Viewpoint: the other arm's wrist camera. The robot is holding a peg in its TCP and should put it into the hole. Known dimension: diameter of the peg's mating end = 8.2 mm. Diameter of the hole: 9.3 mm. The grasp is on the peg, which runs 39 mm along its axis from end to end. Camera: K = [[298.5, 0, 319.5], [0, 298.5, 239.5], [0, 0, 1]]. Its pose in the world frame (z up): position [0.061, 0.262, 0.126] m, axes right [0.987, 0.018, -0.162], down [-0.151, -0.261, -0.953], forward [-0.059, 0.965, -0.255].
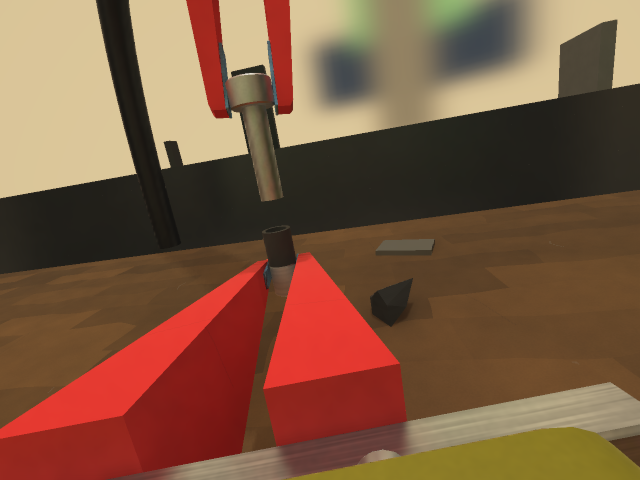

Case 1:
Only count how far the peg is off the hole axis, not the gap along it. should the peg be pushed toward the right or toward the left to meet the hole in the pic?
toward the left
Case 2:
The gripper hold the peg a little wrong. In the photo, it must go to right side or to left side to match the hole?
Left side
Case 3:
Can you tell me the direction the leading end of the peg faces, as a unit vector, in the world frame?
[0.00, 0.01, -1.00]
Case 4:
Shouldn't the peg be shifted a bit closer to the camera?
No
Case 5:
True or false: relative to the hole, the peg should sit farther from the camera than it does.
True
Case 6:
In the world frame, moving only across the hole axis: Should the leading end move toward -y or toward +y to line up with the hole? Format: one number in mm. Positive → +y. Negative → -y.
+16
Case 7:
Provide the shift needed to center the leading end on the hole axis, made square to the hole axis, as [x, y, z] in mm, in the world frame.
[-4.3, 16.4, 0.2]
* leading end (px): (272, 198)
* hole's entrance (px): (275, 229)
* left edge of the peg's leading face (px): (261, 200)
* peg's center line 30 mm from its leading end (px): (254, 110)
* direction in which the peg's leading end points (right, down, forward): [0.16, 0.95, 0.27]
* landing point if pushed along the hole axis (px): (280, 237)
